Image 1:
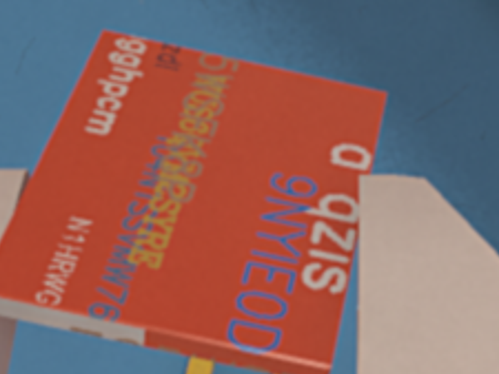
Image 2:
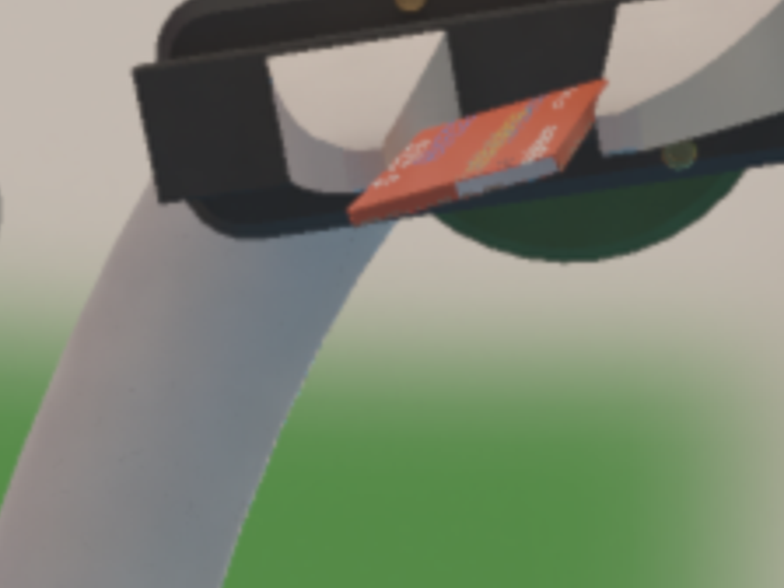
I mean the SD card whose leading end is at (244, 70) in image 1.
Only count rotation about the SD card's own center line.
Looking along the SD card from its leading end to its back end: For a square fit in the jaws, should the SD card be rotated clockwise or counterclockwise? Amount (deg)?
9.0° clockwise
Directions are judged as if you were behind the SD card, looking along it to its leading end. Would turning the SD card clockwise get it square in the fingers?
No
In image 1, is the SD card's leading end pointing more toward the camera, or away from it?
Away
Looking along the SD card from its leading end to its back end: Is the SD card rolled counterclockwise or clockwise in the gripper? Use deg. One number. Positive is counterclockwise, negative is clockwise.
9.0
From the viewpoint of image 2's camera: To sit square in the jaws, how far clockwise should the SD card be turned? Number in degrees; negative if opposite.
9.0
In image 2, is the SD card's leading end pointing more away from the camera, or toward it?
Toward
